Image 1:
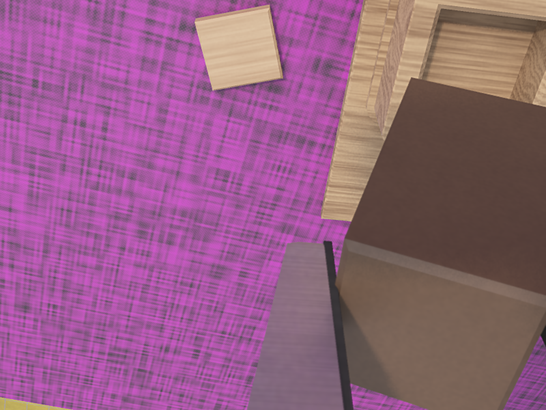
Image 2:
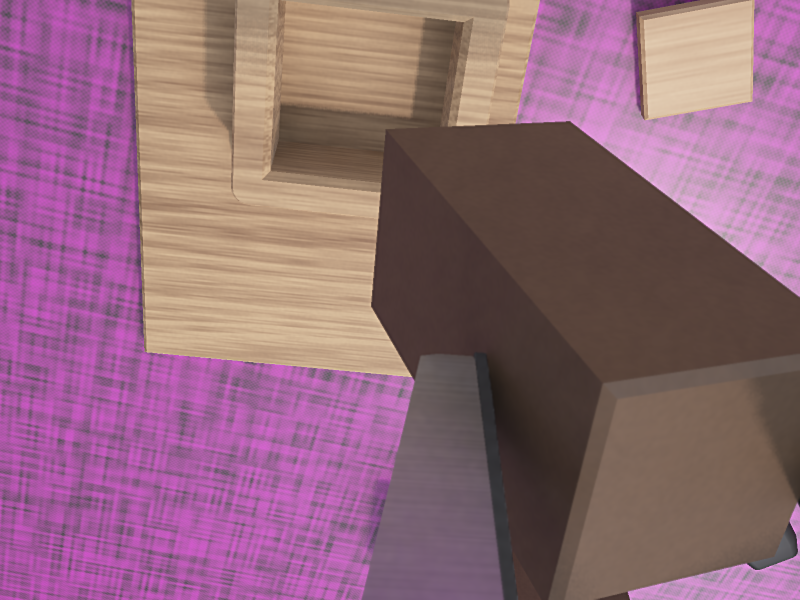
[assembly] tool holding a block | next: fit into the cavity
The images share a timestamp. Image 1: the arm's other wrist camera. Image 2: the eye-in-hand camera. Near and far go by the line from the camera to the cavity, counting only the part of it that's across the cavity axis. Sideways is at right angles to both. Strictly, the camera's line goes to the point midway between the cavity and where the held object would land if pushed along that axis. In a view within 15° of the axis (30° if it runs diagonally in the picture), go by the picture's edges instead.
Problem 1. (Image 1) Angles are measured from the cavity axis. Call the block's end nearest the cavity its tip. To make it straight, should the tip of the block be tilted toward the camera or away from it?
The tip should be tilted 12° toward the camera.
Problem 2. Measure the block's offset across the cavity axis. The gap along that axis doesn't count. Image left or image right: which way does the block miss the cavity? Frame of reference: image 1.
Image left
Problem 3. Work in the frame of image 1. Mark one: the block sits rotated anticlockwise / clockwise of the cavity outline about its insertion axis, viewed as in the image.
anticlockwise
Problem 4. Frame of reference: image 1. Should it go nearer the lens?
No
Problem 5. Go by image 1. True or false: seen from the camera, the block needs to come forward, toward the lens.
False
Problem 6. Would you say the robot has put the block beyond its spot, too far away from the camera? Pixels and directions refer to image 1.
No
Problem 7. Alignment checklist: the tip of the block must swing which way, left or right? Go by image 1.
left
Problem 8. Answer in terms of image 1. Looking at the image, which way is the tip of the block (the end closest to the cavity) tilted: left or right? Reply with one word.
right
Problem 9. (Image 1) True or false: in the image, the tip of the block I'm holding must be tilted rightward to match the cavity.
False
